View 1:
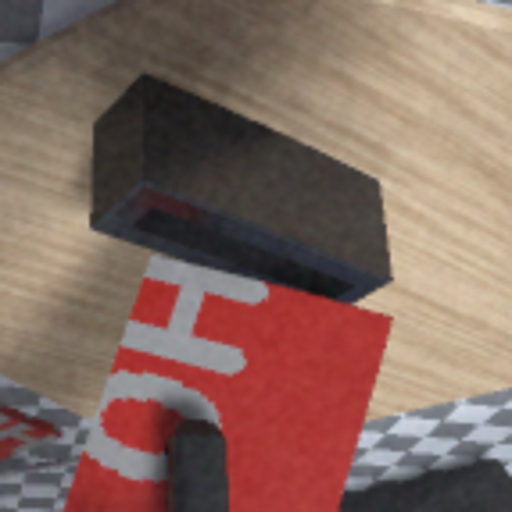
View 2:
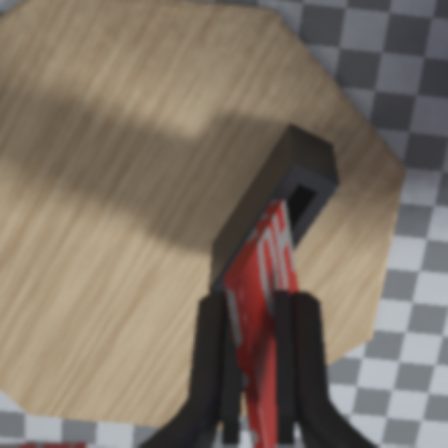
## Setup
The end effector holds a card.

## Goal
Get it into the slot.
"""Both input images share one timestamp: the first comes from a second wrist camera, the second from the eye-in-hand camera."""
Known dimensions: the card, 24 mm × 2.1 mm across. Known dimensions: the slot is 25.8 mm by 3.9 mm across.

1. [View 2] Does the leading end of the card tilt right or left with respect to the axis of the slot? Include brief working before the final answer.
Leading end at [290, 269]
30 mm back along its center line: [250, 362]
If it were straight, that would be at [297, 428]
The difference has a component of 45.5 px left
At about 7.54 px/mm, that's 45.5 / 7.54 = 6.0 mm
Its tail end leans asin(6.0 / 30) = 12° that way, so its leading end points right
So: Right
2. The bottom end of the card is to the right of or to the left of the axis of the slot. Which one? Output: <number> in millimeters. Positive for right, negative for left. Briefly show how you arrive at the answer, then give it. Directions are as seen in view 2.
Leading end at [290, 269], slot at [272, 241]
Gap along the axis ≈ 5.3 mm
Pushed straight in, it lands at [289, 248]
Its miss has a component of 16.8 px right
Scale that way ≈ 5.6 px/mm
Offset = 16.8 / 5.6 = 3.0 mm
So: 3.0
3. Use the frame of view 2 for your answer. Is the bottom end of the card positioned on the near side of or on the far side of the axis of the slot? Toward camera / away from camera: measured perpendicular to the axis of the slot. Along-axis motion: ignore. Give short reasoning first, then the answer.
View 2: leading end at [290, 269], slot at [272, 241]
View 1: leading end at [271, 286], slot at [249, 257]
Let g be the gap along the axis, d the offset away from view 2's camera, and s the offset to the right in view 2
s ≈ 3.0 mm
In view 2 it looks 4.5 mm out along the axis: 0.63 g + 0.78 d - 0.01 s = 4.5
In view 1 it looks 1.9 mm across the axis (right is positive): 0.99 d + 0.15 s = 1.9
Solving: g = 5.4 mm, d = 1.5 mm
So: Far side
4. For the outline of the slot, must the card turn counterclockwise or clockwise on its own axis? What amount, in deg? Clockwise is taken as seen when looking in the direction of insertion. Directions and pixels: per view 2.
Clockwise, 41°
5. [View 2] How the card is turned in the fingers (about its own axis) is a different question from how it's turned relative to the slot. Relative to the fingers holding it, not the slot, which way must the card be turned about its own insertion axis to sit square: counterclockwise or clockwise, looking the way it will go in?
Clockwise
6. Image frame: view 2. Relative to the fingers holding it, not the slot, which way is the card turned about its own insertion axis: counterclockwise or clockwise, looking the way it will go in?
Counterclockwise
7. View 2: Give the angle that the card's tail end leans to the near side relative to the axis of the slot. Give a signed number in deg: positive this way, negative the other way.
18
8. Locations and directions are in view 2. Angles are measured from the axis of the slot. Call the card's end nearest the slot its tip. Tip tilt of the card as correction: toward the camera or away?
As correction, the tip should be tilted 18° toward the camera.
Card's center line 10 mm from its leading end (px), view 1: [241, 381]
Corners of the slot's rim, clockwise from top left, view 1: [130, 226], [152, 207], [356, 286], [332, 300]
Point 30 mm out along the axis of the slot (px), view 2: [274, 386]
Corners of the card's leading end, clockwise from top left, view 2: [272, 200], [284, 198], [307, 338], [295, 339]
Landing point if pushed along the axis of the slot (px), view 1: [268, 241]
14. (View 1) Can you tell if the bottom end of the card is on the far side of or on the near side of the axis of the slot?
Near side
